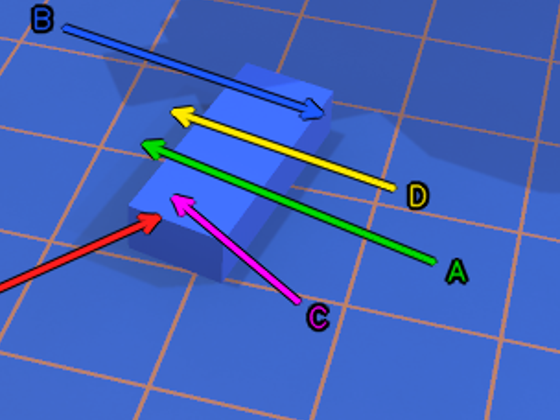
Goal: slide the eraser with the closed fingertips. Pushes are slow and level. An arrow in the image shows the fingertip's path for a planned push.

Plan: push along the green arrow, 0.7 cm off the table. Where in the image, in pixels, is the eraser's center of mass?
(234, 166)

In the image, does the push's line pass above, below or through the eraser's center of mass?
Below it

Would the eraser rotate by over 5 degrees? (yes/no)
yes
